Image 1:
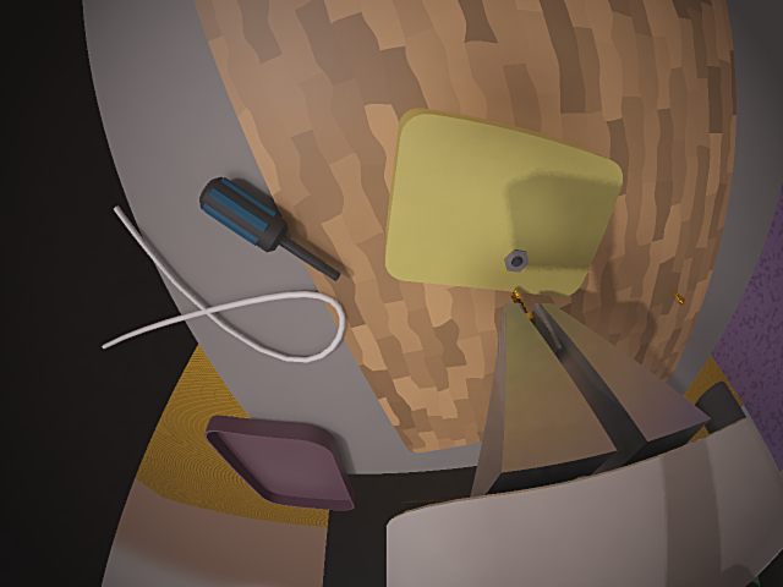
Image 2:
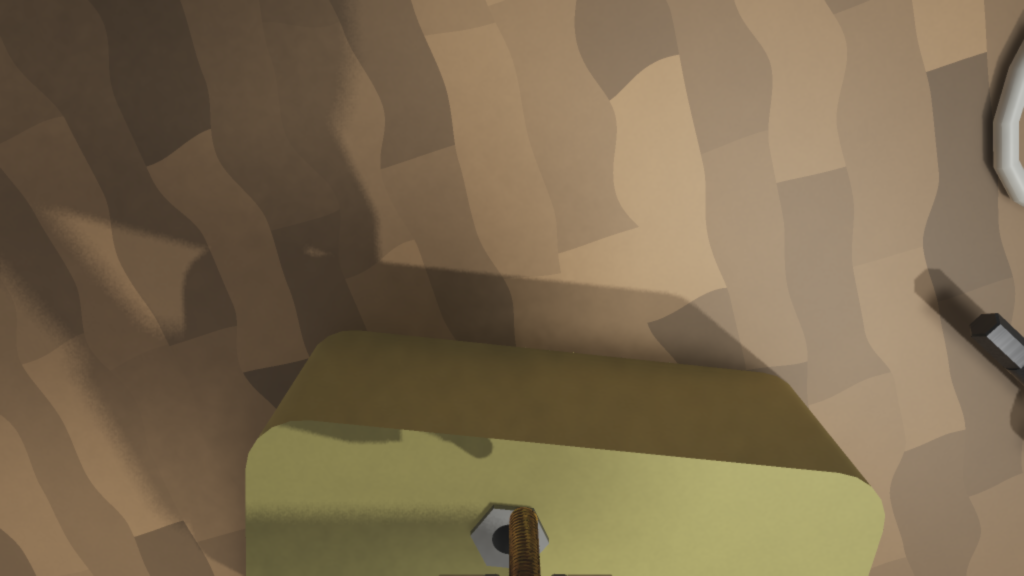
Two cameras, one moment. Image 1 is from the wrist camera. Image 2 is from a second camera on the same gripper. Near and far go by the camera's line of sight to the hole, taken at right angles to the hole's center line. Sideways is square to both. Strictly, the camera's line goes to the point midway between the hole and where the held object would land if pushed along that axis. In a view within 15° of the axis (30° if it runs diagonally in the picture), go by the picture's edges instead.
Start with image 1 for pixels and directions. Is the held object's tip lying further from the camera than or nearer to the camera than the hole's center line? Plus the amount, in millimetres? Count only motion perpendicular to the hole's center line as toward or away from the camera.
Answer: 7.6 mm further
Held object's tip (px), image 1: [514, 293]
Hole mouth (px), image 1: [517, 261]
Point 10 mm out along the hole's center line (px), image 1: [524, 273]
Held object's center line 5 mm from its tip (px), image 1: [518, 300]
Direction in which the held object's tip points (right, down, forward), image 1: [0.00, -0.59, 0.81]
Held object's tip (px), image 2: [523, 518]
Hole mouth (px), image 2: [509, 539]
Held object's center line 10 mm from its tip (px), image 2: [524, 568]
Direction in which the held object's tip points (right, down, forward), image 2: [0.00, -0.32, 0.95]
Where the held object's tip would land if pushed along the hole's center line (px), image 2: [522, 479]
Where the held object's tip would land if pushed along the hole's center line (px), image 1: [508, 281]
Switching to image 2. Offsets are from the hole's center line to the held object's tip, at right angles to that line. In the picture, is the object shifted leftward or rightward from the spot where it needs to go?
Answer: It's shifted rightward.
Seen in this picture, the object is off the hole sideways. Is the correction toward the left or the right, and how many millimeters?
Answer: Toward the left, 2.0 mm
